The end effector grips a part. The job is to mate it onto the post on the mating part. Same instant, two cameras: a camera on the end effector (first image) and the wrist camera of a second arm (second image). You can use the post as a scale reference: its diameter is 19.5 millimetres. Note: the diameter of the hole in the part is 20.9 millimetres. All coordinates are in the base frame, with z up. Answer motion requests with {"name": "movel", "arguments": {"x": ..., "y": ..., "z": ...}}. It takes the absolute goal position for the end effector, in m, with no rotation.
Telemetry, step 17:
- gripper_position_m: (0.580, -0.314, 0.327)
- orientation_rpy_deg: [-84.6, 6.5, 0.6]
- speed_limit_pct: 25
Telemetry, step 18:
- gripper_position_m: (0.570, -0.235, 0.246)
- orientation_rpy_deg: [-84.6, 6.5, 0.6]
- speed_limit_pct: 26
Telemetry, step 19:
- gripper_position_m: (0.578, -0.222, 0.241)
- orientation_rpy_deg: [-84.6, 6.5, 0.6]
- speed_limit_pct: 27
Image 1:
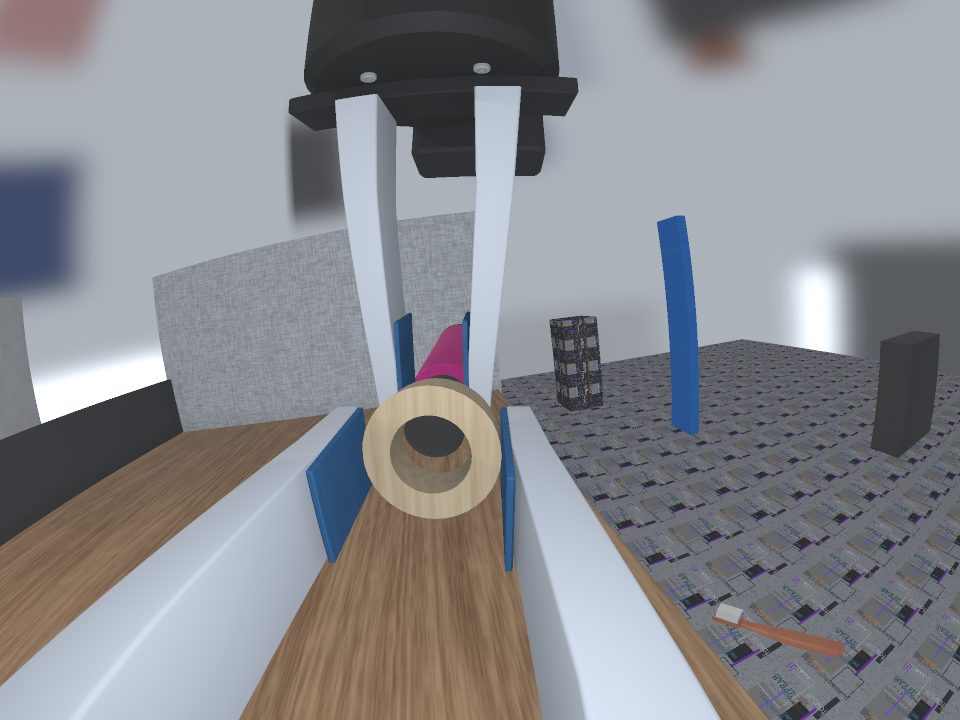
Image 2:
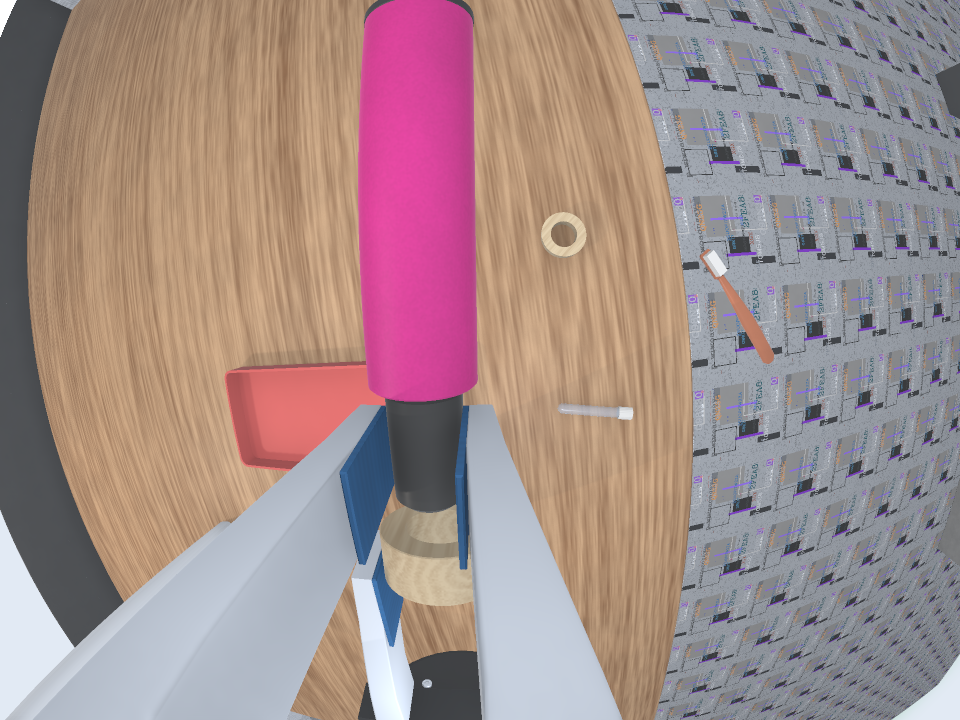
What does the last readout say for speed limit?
27%

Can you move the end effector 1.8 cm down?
{"name": "movel", "arguments": {"x": 0.578, "y": -0.222, "z": 0.223}}
